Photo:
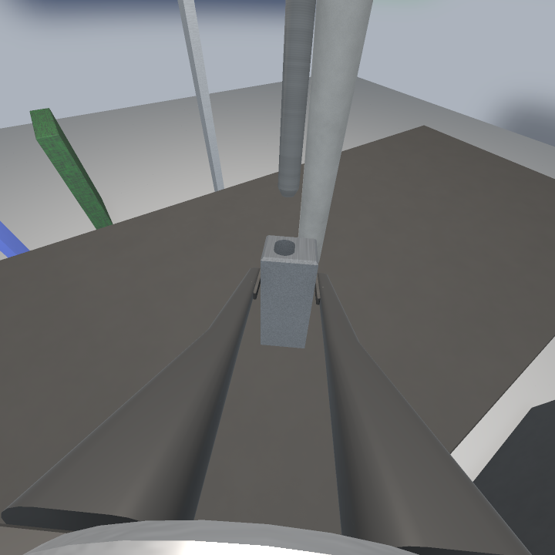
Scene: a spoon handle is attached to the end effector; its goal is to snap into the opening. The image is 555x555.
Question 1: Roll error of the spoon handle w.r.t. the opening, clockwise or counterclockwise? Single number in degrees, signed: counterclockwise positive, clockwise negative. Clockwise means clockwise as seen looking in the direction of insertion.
0
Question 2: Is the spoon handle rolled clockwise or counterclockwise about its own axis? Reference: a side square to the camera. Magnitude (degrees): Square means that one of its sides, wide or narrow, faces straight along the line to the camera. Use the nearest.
2° clockwise
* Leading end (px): (288, 193)
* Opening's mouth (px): (284, 247)
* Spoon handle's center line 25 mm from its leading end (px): (292, 133)
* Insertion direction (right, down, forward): [-0.05, 0.78, 0.62]
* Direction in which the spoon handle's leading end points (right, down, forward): [-0.05, 0.78, 0.62]
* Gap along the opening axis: 29.0 mm
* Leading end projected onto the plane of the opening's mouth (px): (284, 247)
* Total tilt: 0°
